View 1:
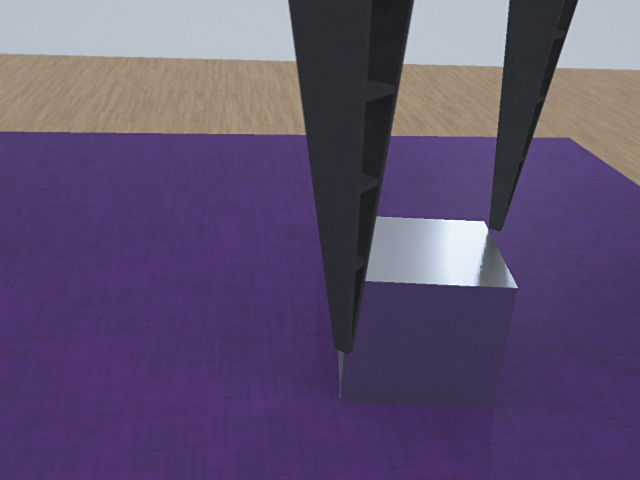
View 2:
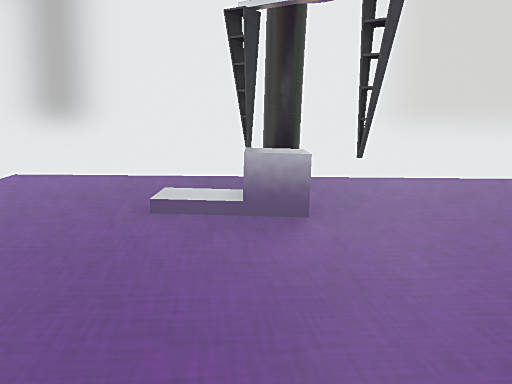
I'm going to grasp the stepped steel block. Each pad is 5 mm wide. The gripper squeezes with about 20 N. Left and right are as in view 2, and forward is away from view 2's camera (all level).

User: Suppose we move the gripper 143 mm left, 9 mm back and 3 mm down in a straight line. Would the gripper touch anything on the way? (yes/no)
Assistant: no
